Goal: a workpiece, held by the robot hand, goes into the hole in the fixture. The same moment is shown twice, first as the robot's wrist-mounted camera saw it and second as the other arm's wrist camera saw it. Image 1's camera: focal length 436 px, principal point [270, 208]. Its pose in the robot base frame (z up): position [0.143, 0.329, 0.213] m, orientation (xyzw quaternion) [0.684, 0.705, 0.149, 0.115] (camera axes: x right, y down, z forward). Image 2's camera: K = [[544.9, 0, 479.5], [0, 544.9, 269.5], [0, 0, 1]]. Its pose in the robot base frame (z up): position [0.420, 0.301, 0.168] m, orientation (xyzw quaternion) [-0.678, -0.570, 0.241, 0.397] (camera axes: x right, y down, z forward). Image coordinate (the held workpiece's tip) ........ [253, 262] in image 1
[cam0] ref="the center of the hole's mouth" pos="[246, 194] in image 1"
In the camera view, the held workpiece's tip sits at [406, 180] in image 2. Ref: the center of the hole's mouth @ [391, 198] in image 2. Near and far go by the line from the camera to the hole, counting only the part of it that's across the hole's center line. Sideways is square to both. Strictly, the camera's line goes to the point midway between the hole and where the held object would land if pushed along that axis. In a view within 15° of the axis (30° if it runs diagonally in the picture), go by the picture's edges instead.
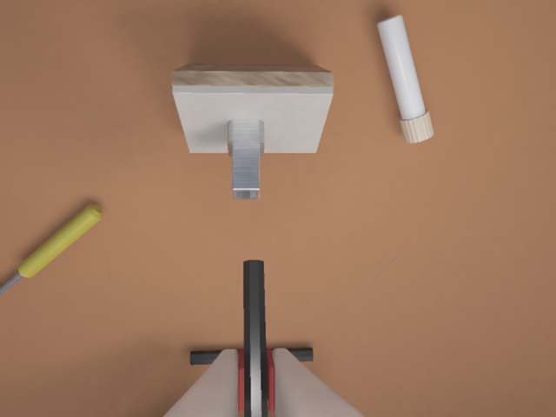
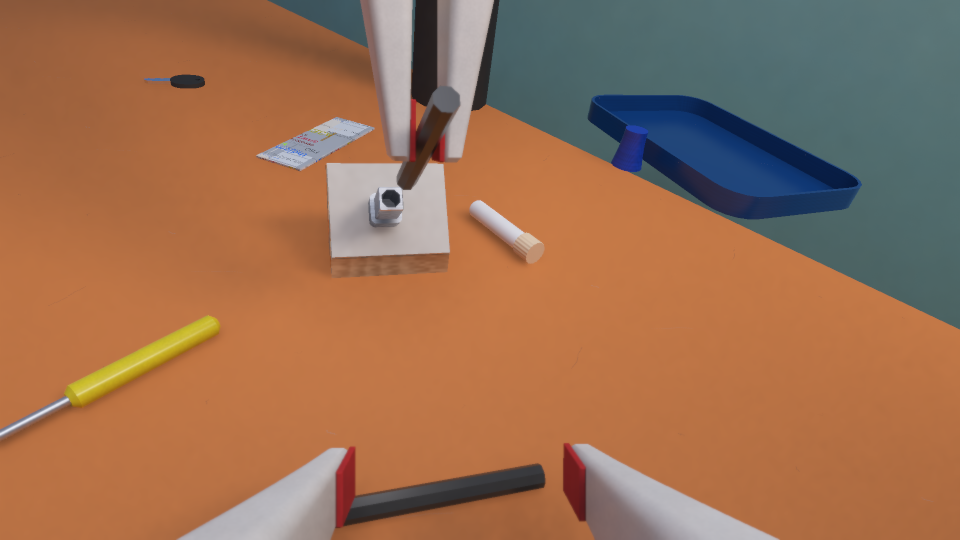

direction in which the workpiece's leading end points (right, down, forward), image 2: [-0.28, 0.16, 0.95]
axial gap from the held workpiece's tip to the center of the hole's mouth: 27.5 mm
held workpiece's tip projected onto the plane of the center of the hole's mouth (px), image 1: [253, 194]
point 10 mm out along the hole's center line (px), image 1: [245, 218]

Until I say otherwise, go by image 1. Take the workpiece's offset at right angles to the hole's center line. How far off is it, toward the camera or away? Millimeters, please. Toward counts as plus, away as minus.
+0.9 mm

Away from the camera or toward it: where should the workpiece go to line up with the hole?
Away from it
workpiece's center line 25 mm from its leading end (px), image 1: [254, 331]
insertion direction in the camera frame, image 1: [-0.02, -0.94, 0.34]
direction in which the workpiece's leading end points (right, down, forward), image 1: [-0.03, -0.92, 0.39]
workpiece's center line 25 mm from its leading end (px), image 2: [417, 158]

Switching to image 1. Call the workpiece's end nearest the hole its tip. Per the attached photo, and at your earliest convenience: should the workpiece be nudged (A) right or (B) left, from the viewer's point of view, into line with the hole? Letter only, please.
B

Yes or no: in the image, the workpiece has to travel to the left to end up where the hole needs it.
Yes

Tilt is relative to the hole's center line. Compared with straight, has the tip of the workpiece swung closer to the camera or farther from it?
farther
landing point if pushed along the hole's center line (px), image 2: [397, 196]
